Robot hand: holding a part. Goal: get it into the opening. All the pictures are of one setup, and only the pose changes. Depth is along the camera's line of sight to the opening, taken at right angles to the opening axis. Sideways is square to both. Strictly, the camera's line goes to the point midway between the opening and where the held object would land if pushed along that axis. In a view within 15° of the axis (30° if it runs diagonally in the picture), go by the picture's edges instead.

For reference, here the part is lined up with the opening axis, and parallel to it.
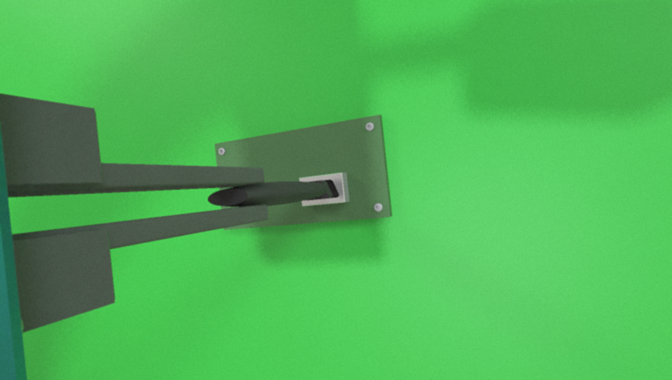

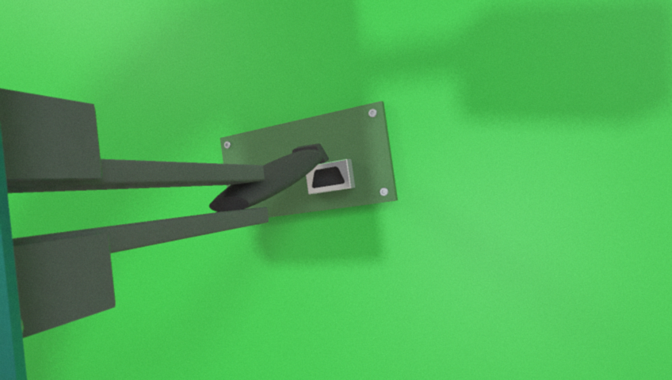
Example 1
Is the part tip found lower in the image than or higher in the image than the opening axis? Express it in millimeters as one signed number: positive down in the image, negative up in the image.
-12.6
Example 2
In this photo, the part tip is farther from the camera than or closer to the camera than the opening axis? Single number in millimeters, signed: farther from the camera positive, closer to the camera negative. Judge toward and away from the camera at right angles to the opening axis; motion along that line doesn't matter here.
3.2
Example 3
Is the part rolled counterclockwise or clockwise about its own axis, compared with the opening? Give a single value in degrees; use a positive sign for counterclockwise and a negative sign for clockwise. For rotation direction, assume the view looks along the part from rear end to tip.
-2
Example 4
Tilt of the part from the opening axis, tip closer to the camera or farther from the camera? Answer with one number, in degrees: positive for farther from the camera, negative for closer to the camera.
2
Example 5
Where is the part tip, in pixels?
(313, 152)
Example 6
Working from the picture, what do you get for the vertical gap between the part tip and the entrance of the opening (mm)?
12.2 mm

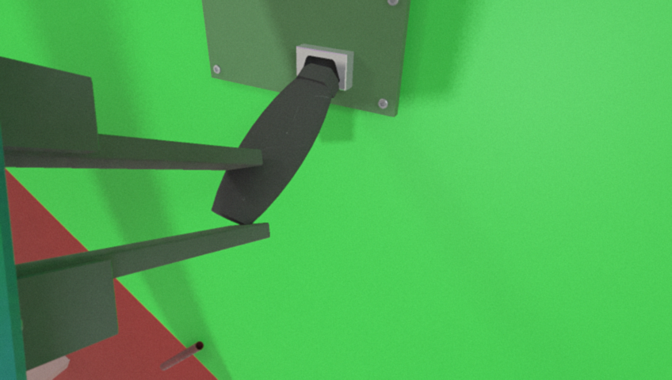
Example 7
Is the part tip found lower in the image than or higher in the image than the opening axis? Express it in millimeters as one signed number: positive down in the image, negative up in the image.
1.4
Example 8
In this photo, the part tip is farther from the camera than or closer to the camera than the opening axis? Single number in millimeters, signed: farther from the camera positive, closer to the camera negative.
-1.5
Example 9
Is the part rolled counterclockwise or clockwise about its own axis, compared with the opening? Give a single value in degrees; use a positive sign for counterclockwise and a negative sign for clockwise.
-3
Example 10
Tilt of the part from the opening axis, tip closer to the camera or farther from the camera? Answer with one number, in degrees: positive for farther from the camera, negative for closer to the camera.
-18
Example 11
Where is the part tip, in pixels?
(321, 71)
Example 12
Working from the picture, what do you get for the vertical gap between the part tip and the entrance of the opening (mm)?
2.0 mm

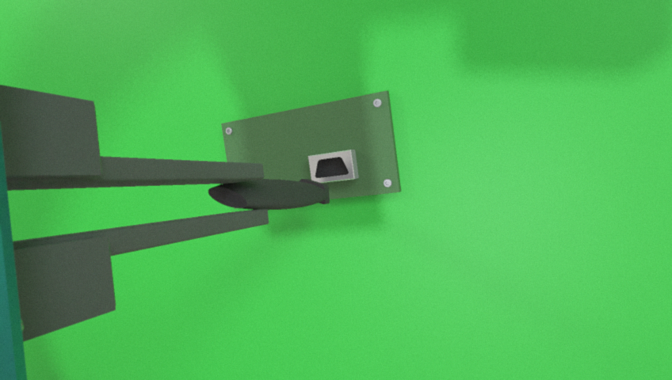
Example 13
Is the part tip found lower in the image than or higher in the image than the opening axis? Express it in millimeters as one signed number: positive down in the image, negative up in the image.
10.4
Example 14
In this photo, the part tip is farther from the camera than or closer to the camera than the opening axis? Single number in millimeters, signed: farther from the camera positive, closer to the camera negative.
5.5
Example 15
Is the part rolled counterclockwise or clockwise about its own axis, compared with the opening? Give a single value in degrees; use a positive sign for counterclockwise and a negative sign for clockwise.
-22
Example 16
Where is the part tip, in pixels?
(317, 190)
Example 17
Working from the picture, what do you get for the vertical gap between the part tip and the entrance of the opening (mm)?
10.2 mm

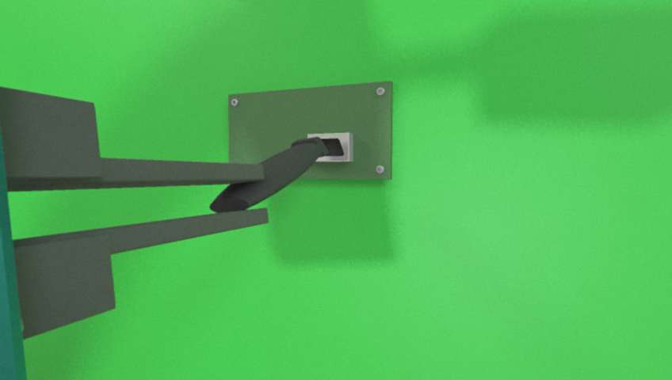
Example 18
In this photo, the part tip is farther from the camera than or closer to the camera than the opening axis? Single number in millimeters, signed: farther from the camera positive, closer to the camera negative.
-0.3
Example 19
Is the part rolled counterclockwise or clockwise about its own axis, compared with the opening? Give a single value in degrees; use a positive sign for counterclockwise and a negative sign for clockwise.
7
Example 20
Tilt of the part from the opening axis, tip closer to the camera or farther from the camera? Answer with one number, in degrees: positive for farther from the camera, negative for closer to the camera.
4
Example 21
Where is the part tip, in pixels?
(312, 145)
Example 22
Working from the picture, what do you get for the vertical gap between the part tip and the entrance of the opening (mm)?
20.1 mm

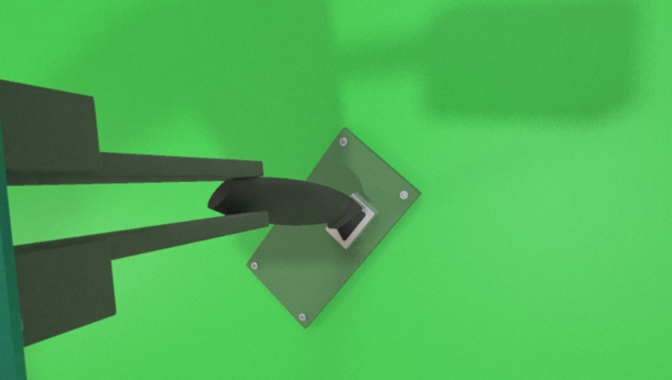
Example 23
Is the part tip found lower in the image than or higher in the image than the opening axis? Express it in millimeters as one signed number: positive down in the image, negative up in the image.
-4.4
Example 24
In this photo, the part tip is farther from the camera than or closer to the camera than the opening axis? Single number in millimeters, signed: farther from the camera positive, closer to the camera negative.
-5.3
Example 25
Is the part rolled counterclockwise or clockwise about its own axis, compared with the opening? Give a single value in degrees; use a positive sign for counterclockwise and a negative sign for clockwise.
-14
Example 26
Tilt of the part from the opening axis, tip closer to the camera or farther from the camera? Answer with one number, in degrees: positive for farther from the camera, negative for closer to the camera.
-9
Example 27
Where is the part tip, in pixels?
(349, 212)
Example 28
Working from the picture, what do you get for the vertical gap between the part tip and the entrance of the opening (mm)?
6.3 mm

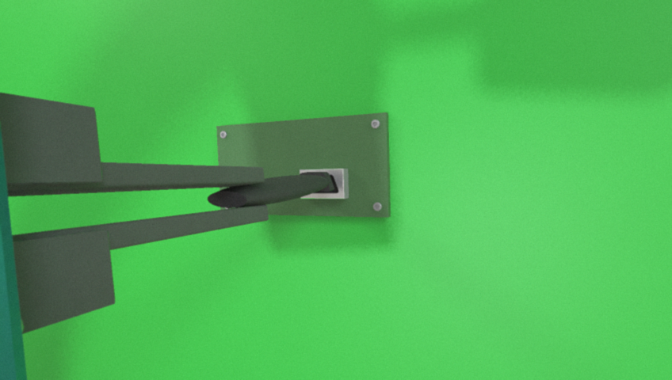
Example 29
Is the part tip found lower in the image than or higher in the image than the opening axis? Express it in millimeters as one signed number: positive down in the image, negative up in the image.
-2.0
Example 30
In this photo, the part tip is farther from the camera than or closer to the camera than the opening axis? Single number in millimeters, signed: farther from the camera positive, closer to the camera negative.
-0.5
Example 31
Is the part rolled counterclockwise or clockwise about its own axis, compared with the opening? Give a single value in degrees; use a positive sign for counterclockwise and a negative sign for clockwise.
-1
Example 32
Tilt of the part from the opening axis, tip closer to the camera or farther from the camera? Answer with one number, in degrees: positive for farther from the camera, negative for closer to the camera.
-1
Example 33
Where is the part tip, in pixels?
(319, 180)
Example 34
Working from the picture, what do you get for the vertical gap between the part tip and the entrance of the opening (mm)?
2.0 mm

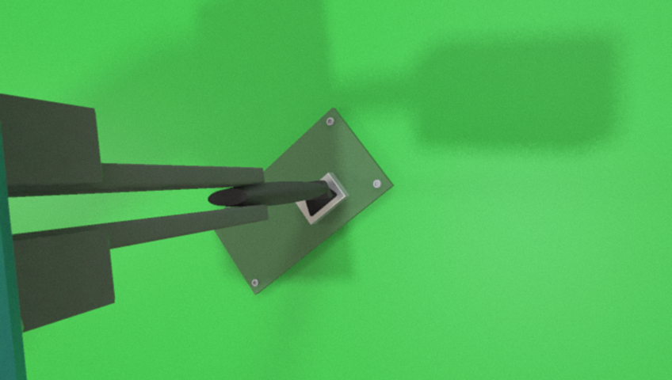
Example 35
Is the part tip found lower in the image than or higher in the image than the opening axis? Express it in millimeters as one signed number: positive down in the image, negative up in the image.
-4.7
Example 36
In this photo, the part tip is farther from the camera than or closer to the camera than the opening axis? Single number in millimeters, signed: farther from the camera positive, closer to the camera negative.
-0.9
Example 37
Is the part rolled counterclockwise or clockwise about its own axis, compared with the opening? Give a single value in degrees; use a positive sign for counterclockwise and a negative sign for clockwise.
-32
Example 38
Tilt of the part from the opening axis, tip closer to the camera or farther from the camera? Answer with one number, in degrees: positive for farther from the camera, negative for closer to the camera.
0
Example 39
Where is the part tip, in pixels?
(317, 190)
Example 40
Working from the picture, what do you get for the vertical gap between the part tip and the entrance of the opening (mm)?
2.4 mm
